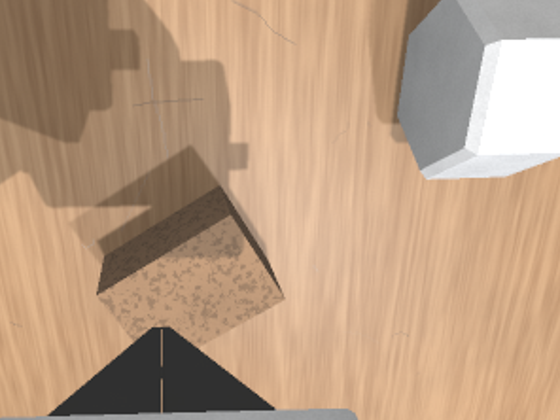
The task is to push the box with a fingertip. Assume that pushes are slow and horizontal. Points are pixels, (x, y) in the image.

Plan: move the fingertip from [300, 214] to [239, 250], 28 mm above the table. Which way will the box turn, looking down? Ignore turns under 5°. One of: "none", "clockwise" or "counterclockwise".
none
